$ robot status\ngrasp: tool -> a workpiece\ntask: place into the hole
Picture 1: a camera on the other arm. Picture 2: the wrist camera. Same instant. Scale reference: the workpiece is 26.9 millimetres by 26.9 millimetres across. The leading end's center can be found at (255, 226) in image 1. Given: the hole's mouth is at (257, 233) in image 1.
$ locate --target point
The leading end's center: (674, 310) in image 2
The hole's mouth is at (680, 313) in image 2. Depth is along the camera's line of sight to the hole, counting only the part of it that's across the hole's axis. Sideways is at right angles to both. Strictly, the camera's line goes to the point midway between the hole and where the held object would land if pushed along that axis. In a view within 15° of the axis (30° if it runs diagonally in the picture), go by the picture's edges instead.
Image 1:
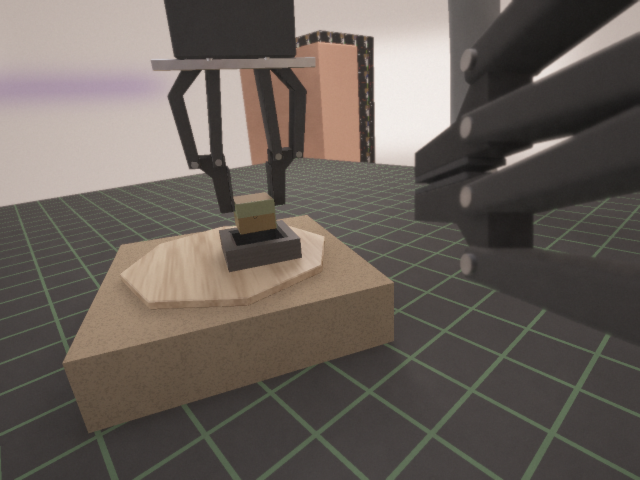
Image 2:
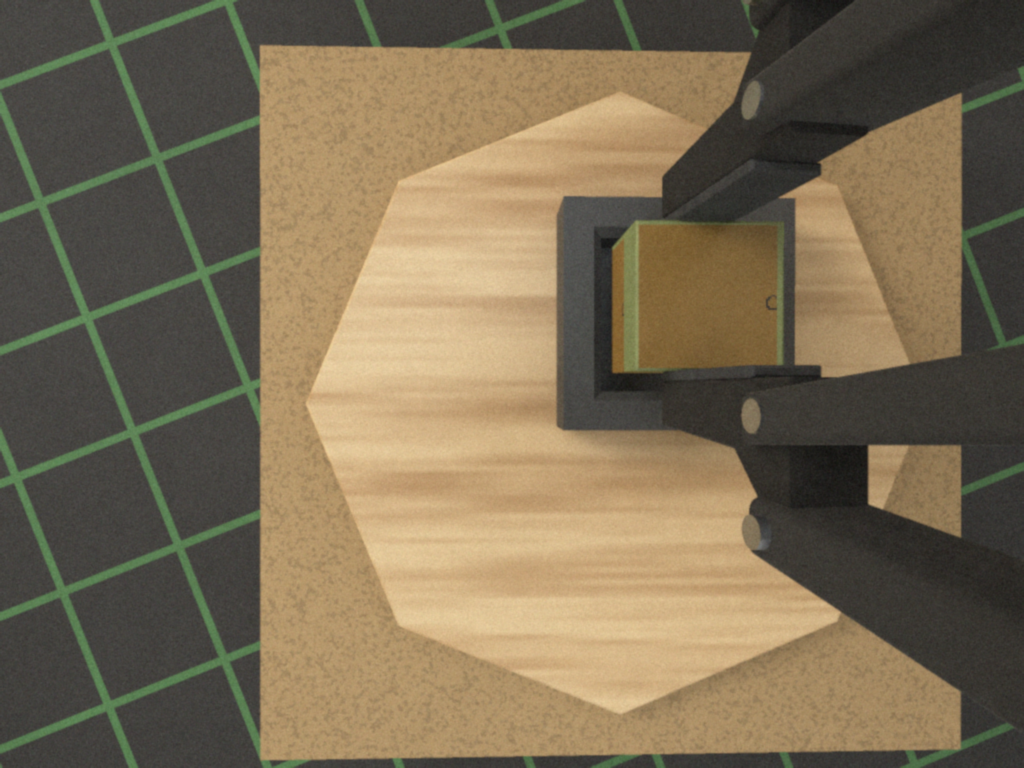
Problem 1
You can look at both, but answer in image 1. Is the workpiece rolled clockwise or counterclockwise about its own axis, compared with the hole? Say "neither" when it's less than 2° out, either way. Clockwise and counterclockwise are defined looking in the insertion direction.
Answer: neither

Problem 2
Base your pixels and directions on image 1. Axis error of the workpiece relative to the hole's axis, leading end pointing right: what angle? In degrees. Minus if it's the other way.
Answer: 0

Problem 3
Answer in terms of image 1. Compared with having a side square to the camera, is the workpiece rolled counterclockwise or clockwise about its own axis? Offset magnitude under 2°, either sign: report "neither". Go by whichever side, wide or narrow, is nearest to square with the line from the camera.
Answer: counterclockwise

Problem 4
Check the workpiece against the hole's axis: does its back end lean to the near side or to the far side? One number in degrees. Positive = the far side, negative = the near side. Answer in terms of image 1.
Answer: 0

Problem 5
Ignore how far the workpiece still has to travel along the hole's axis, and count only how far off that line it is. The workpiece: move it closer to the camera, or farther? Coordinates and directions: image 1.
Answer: Closer

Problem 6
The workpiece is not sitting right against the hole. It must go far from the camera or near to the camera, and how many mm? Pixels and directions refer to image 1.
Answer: Near to the camera, by 3 mm.
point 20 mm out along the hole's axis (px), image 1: (253, 208)
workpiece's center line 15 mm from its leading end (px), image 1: (253, 207)
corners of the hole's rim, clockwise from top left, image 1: (231, 231), (274, 224), (285, 236), (237, 245)
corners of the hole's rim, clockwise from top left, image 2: (602, 235), (756, 236), (756, 391), (602, 391)
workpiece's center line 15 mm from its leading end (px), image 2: (697, 300)
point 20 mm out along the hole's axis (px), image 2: (711, 301)
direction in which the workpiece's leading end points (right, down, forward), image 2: [-0.03, -0.01, 1.00]
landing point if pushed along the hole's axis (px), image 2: (667, 313)
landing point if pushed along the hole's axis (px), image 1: (256, 232)

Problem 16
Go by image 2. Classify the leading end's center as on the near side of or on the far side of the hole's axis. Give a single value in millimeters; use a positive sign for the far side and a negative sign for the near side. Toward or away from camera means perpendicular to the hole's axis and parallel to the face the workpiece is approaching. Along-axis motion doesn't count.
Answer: -3

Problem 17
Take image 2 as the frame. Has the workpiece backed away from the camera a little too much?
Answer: No
